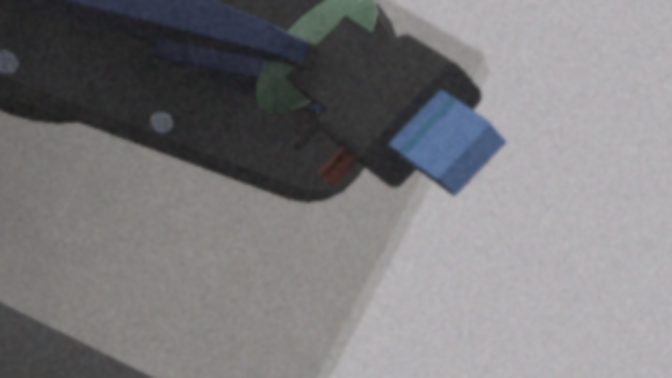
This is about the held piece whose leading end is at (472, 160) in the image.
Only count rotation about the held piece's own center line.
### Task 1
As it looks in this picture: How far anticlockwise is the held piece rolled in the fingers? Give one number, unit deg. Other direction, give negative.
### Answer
-20.5

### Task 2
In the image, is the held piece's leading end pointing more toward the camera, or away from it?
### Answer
Toward

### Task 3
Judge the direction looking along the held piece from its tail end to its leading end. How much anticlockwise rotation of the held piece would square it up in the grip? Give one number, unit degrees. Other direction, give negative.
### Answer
-20.5

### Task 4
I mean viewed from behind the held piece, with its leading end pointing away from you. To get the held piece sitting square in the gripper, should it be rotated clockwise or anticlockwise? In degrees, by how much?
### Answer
Clockwise, 20.5°

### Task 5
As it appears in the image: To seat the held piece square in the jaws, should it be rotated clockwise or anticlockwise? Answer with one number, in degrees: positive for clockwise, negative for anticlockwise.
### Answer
-20.5
